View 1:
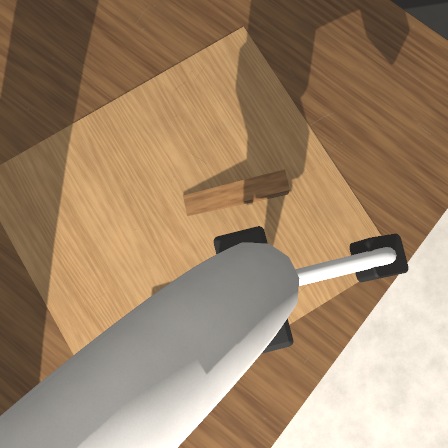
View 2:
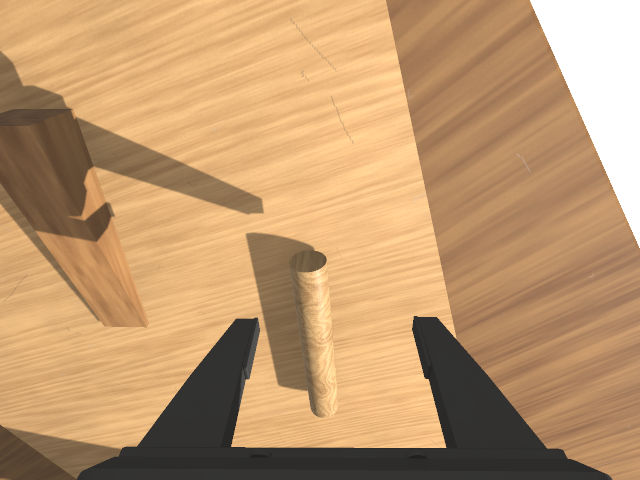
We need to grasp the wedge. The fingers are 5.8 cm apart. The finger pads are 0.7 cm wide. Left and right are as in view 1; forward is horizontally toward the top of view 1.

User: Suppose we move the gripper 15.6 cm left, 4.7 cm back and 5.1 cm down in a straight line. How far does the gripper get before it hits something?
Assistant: About 14.8 cm
